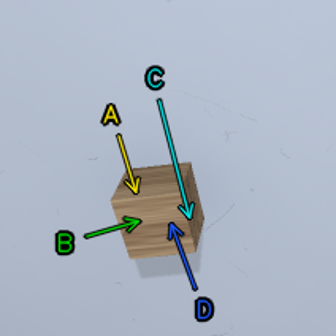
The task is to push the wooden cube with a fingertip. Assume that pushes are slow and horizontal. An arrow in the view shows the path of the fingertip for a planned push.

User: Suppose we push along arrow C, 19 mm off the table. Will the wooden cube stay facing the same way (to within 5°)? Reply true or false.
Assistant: false
